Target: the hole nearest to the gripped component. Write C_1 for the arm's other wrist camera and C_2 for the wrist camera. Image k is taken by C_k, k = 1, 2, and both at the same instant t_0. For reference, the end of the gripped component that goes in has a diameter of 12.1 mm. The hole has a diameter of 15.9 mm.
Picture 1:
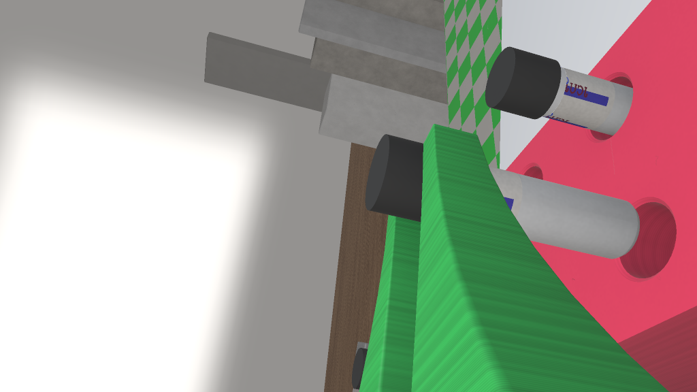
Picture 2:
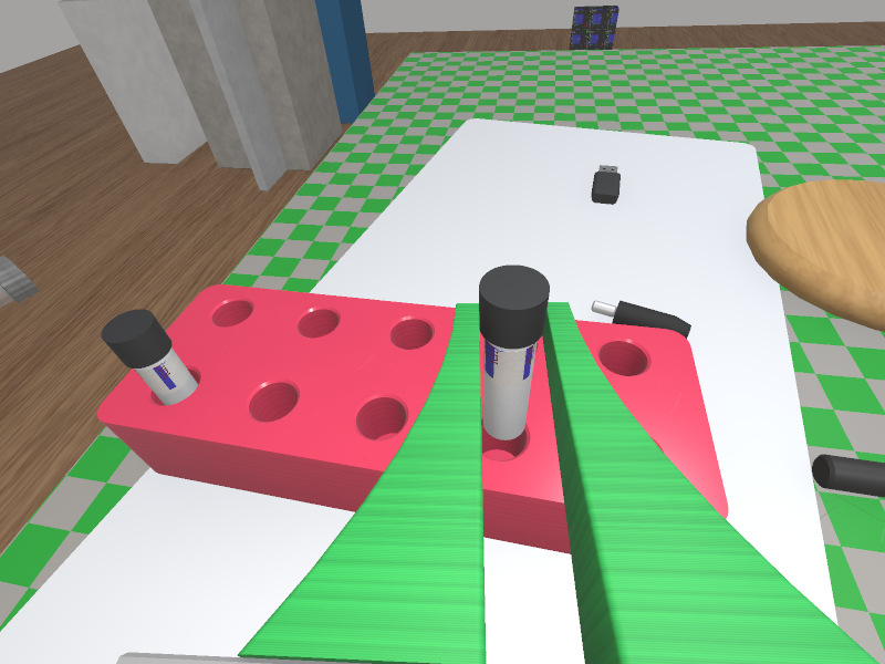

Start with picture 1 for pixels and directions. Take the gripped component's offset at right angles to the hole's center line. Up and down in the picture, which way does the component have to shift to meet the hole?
Down

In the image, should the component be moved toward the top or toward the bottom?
Bottom

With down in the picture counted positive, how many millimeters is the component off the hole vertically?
-0.7 mm
